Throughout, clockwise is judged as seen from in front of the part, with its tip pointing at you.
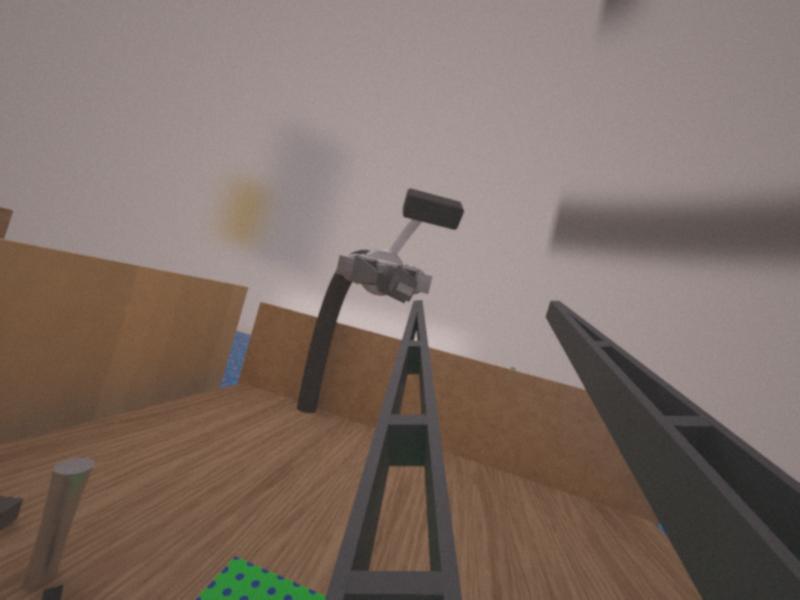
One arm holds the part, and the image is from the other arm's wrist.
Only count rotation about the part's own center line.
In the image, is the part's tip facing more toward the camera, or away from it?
Toward
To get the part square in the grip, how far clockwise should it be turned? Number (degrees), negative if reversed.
-13
